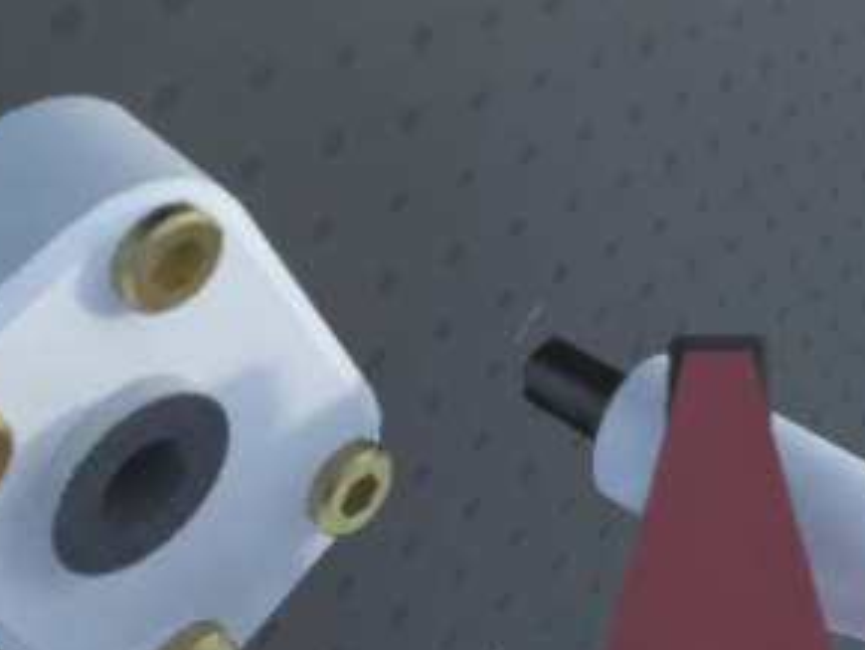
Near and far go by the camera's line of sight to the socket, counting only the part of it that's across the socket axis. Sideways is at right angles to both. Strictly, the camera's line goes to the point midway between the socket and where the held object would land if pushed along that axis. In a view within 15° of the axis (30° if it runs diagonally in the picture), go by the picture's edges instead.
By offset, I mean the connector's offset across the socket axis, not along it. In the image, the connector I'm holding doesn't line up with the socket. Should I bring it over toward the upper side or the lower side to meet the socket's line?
lower
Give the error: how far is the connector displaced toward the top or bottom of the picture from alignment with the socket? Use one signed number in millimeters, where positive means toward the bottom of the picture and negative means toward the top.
-22.1 mm
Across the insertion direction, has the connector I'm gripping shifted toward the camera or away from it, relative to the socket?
It has shifted away from the camera.
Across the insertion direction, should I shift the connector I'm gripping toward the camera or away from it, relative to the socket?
I should shift it toward the camera.
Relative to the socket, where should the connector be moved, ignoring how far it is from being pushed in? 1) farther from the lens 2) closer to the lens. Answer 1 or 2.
2
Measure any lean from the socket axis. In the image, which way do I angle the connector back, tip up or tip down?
Tip up
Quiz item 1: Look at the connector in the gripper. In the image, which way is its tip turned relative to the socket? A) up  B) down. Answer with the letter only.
B
